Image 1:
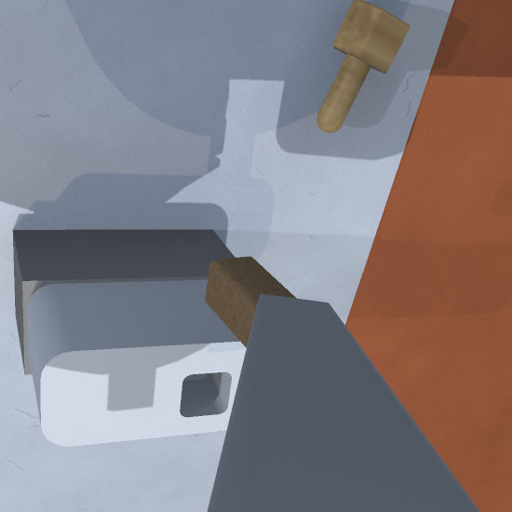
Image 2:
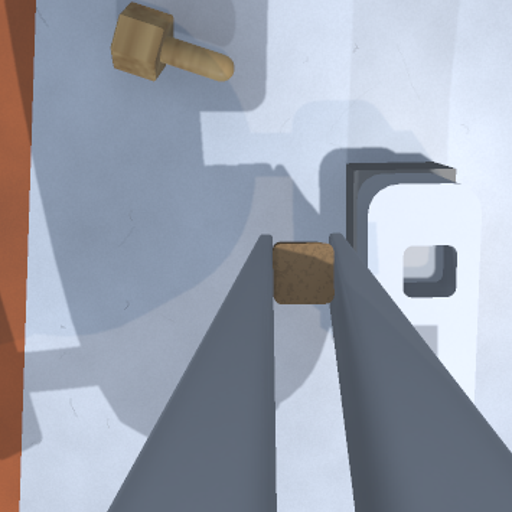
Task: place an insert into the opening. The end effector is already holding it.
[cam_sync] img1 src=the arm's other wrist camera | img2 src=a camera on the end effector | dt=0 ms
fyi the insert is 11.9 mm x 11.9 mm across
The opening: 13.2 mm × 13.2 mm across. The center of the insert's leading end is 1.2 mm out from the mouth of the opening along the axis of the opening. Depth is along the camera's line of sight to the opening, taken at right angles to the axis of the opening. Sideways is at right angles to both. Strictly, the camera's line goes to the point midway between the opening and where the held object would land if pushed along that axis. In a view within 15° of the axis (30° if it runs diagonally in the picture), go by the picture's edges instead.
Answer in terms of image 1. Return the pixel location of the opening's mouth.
(205, 394)
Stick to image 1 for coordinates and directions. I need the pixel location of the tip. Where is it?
(229, 280)
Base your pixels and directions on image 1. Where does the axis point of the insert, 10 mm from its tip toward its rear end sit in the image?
(249, 300)
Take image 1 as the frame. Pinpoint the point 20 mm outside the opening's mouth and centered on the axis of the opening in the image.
(229, 441)
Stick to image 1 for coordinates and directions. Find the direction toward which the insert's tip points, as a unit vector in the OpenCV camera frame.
[-0.47, -0.52, 0.72]
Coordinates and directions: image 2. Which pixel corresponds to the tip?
(296, 265)
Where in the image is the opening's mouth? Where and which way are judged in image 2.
(429, 271)
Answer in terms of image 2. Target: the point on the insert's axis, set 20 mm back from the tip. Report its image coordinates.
(299, 269)
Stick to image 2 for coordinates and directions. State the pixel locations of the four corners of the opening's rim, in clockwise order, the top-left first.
(403, 245), (457, 245), (455, 297), (402, 297)
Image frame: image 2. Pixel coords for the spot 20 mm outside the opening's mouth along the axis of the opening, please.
(445, 290)
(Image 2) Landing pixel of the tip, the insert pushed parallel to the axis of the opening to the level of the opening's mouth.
(296, 264)
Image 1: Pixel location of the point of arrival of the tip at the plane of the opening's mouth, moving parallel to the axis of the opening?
(228, 278)
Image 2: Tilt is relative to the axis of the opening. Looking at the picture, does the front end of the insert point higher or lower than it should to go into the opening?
lower
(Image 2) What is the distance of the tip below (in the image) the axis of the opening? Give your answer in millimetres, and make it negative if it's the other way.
-2
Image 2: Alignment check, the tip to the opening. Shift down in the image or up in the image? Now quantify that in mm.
2 mm down
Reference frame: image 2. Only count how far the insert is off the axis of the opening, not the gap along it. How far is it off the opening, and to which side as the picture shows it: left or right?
33 mm to the left
